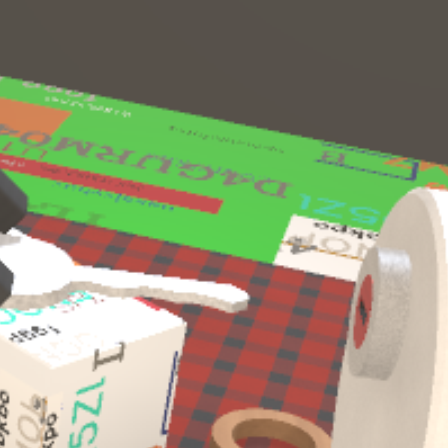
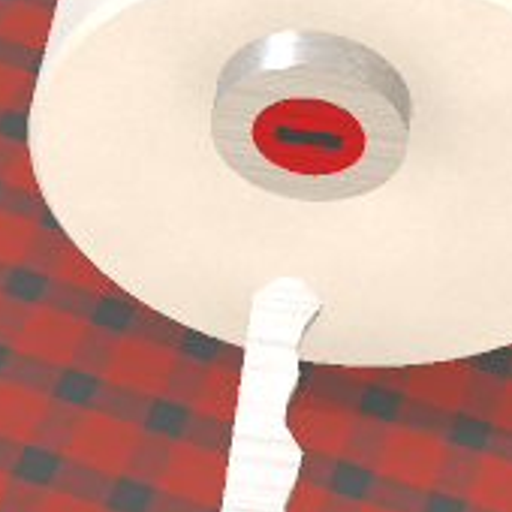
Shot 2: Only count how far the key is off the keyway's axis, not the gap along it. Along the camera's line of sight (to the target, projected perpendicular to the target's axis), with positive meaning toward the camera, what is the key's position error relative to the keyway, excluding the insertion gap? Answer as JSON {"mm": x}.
{"mm": -0.8}
